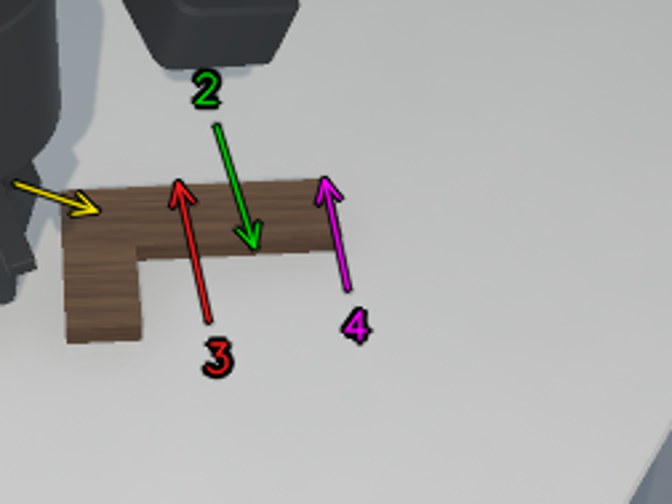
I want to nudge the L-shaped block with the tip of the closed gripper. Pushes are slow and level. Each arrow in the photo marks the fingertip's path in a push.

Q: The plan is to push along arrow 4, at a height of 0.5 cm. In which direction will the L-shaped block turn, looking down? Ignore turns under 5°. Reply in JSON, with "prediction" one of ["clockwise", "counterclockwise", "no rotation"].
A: {"prediction": "counterclockwise"}
